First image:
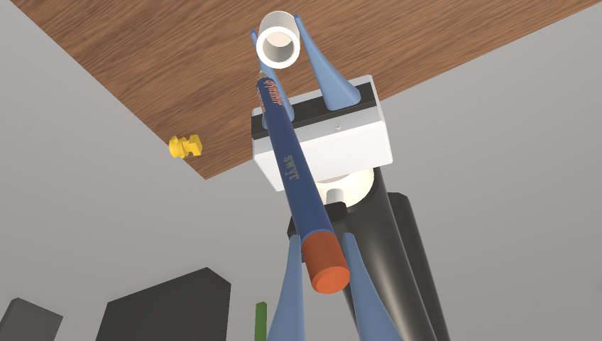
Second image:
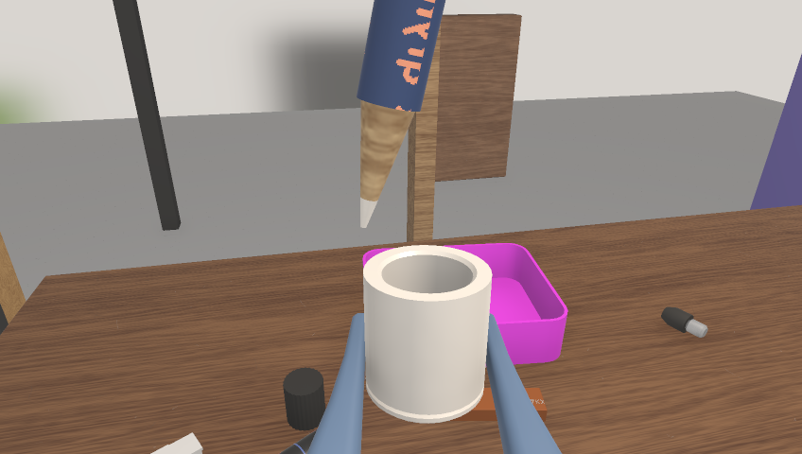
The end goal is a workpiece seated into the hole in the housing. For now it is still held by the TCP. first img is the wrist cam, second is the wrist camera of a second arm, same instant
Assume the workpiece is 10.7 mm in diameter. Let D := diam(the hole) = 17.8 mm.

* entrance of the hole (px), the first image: (278, 48)
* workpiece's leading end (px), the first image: (260, 71)
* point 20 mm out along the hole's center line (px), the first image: (276, 63)
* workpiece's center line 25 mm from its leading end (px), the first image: (266, 89)
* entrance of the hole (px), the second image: (427, 269)
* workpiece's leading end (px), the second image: (363, 226)
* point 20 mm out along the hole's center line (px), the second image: (429, 169)
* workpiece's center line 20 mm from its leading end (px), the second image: (386, 115)
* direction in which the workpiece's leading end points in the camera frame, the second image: [-0.21, 0.92, 0.34]
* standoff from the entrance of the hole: 11.0 mm
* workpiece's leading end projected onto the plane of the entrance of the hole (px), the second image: (364, 282)
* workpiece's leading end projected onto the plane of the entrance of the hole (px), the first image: (262, 62)

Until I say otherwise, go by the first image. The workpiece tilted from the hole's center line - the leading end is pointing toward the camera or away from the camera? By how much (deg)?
6° away

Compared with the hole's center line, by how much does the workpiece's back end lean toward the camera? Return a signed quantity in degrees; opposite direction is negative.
6

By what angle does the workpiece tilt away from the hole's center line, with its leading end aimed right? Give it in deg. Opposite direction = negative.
-11

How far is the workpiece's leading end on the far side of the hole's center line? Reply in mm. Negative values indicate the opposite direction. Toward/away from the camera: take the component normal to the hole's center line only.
10.1
